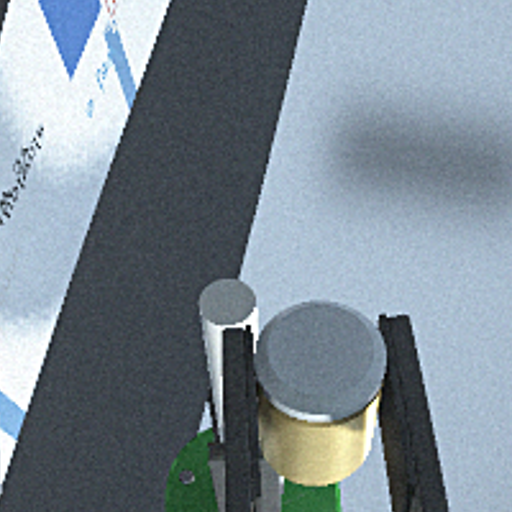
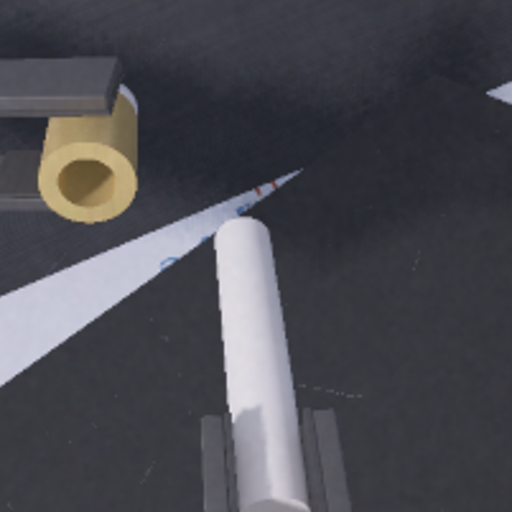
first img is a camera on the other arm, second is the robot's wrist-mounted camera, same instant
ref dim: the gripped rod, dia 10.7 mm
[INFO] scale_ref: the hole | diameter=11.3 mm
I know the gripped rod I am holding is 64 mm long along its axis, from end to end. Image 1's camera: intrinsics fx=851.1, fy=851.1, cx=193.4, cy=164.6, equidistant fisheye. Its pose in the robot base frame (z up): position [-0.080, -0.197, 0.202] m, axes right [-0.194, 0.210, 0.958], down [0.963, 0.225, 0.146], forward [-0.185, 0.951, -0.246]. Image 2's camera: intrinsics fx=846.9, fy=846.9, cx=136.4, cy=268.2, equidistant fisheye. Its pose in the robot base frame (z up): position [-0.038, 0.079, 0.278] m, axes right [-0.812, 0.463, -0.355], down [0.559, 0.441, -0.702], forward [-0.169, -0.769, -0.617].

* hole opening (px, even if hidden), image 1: [315, 434]
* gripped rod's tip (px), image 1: [227, 302]
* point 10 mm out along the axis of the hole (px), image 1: [313, 457]
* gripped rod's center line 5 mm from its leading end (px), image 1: [229, 316]
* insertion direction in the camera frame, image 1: [-0.09, -0.68, -0.72]
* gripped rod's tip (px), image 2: [242, 238]
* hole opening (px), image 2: [87, 183]
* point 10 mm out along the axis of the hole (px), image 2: [83, 215]
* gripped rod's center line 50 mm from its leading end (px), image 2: [266, 444]
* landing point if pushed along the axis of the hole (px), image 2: [241, 232]
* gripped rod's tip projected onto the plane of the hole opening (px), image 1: [226, 296]
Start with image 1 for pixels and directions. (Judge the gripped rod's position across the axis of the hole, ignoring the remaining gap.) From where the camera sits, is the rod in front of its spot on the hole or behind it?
behind
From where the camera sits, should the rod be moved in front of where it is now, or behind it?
in front
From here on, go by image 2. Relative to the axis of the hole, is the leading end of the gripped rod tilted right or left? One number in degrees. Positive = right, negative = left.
0
